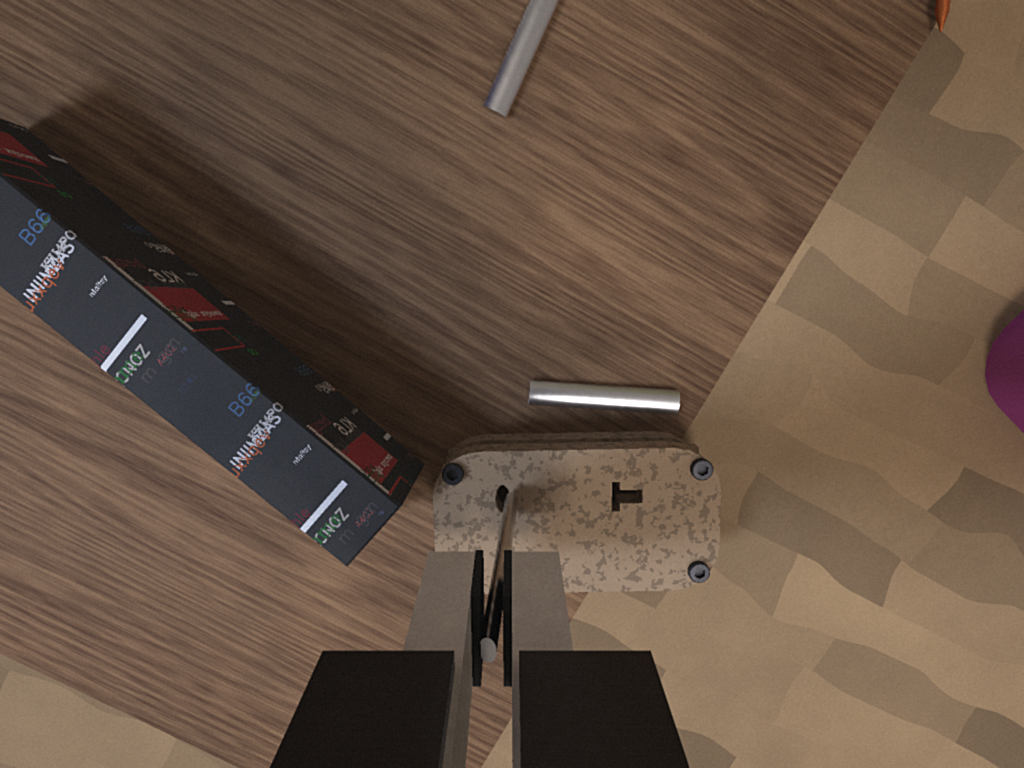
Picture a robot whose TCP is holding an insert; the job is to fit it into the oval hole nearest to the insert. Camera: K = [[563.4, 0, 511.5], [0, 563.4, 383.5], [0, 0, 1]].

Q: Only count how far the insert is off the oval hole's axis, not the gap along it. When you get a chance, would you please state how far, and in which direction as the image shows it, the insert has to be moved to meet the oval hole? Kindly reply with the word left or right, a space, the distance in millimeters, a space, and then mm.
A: left 2 mm
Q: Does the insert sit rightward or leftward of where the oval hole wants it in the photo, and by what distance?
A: Rightward, 2 mm
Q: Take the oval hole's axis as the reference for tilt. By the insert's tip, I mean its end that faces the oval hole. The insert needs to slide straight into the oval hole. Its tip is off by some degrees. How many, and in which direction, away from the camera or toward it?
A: 20 degrees, toward the camera.
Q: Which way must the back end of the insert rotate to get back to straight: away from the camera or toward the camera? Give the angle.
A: Toward the camera, 20°
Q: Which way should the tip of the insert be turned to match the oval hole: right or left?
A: Left
